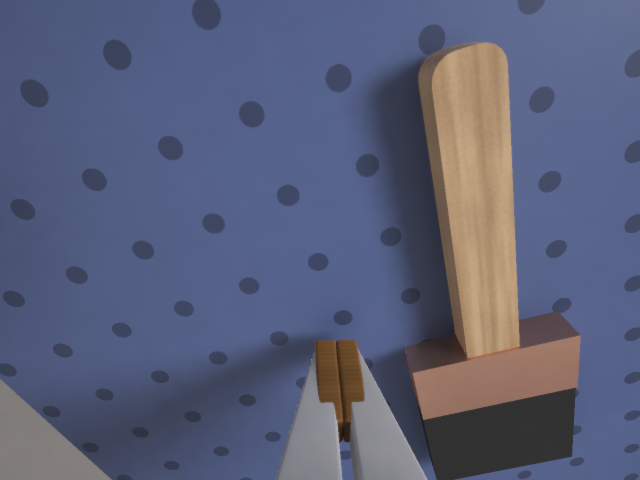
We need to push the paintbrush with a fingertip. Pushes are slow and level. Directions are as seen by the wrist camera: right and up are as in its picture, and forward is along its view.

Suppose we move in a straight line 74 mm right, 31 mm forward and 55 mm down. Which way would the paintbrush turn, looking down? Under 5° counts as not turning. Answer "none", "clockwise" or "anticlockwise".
anticlockwise
